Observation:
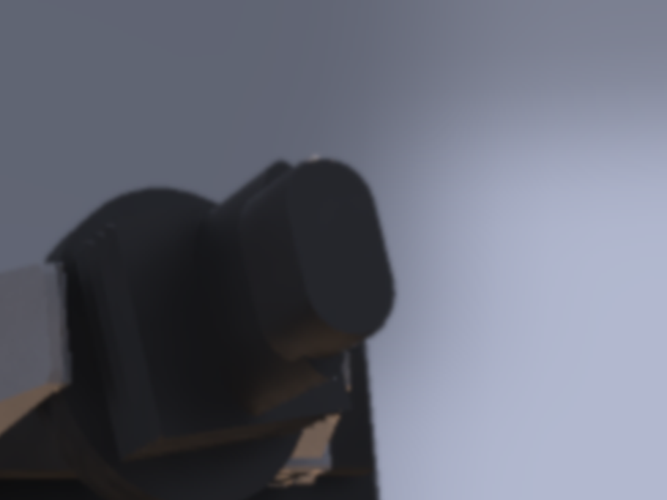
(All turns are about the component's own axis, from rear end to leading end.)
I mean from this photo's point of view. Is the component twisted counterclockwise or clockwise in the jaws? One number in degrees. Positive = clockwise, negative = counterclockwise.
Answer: -8.3

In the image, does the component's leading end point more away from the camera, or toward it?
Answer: toward

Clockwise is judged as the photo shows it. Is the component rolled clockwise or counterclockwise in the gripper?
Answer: counterclockwise
